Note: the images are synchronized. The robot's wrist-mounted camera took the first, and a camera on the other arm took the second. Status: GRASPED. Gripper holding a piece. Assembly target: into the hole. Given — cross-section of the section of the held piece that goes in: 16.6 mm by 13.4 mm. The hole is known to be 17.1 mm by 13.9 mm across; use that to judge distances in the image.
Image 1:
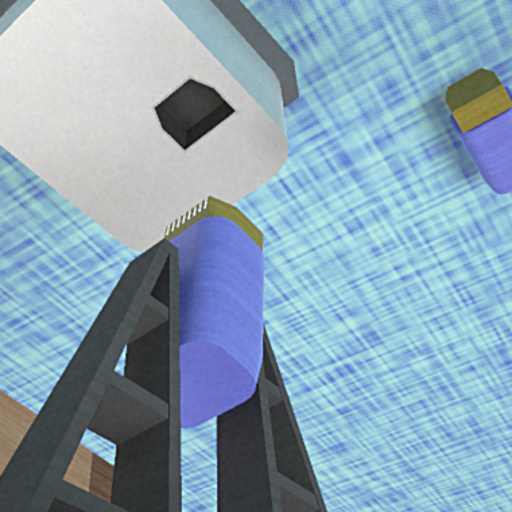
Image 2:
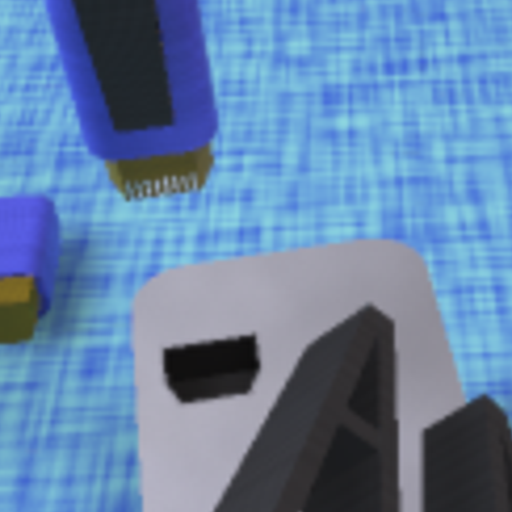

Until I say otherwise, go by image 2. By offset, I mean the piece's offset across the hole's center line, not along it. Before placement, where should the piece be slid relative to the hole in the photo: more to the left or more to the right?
It should be slid more to the right.
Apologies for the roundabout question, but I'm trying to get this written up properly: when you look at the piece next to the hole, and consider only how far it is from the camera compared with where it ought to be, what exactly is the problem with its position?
It's too far from the camera
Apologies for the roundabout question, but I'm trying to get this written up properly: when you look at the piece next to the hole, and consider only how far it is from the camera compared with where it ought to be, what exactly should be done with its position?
Move it closer to the camera
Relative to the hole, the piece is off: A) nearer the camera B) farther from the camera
B
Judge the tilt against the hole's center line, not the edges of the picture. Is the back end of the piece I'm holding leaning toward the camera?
Yes.
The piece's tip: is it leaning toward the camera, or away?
away
